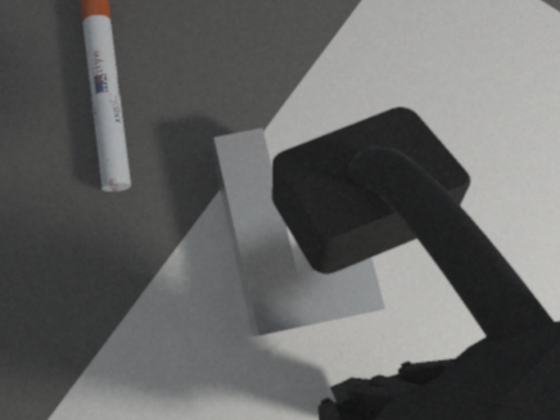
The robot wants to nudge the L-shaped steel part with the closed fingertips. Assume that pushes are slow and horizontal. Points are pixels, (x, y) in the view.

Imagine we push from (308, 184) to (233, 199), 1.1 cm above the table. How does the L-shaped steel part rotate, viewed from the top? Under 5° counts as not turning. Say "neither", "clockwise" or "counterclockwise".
counterclockwise
